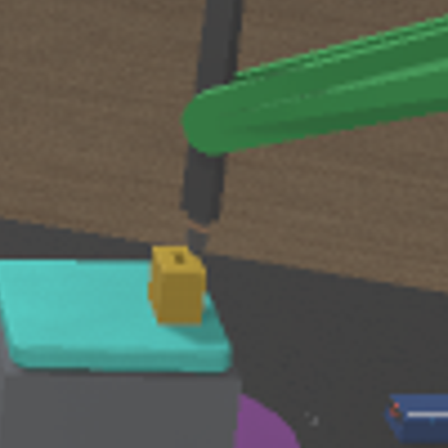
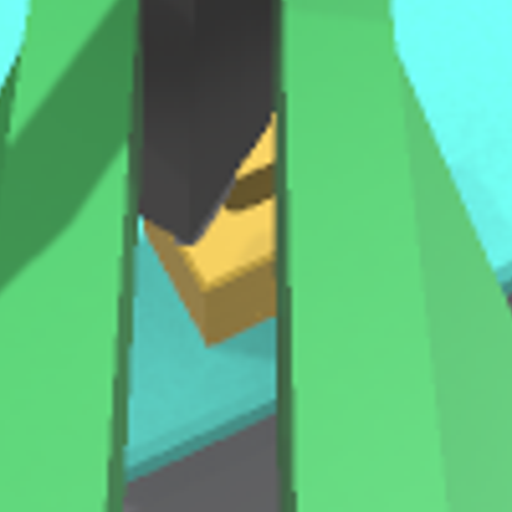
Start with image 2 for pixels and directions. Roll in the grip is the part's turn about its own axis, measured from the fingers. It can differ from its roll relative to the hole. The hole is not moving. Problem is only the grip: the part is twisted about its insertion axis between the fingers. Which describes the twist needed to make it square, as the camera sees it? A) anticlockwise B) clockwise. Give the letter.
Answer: A

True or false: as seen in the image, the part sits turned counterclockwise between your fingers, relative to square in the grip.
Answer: False

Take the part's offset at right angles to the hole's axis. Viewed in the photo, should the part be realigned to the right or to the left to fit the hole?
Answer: Right

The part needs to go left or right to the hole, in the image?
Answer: Right

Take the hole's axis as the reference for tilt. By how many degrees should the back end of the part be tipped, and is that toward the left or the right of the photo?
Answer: 2°, toward the left.

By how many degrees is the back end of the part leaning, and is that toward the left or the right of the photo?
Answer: 2°, toward the right.

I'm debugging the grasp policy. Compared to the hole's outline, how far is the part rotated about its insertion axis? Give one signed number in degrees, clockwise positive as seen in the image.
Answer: -32°

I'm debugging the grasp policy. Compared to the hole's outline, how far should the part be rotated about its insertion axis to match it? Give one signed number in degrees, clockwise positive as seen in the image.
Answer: 32°

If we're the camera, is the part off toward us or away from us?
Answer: toward us

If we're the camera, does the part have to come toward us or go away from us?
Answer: away from us
